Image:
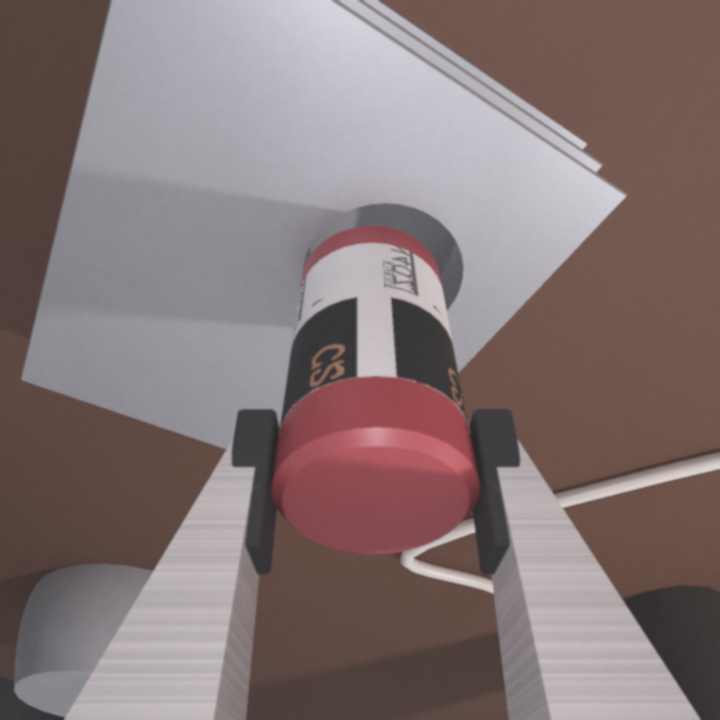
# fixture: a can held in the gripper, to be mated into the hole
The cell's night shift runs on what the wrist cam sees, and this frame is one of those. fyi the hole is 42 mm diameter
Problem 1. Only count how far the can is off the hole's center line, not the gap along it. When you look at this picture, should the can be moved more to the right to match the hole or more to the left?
right

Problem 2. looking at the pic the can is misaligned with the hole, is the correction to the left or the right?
to the right

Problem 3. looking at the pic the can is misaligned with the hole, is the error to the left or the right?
to the left
